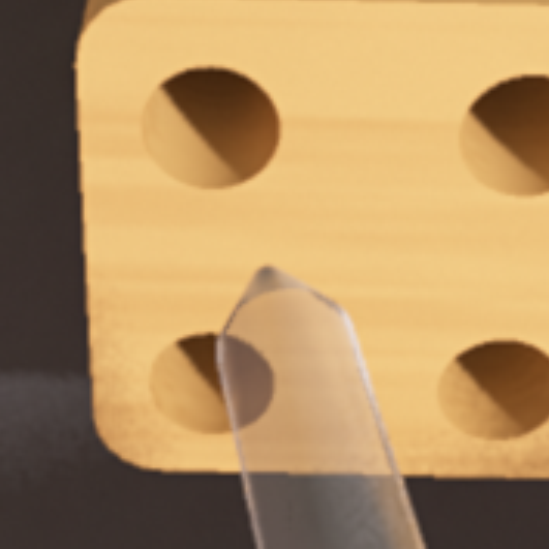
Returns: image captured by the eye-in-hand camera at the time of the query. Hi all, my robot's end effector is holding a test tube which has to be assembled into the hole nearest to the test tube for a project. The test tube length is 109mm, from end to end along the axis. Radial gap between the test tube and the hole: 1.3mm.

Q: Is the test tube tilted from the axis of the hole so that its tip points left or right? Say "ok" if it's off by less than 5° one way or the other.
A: Left
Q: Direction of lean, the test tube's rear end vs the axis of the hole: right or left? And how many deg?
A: 9.3° right
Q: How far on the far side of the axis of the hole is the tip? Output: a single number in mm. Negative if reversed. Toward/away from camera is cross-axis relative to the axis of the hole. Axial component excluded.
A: -1.2
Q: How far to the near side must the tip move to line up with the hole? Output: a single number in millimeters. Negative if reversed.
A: -1.2
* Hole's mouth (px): [210, 129]
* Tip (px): [267, 279]
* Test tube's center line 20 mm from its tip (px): [299, 396]
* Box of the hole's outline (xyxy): [141, 66, 280, 189]
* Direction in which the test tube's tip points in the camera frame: [-0.16, -0.59, 0.79]
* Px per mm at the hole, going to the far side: 7.7
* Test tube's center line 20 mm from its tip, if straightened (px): [264, 399]
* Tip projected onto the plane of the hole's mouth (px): [272, 123]
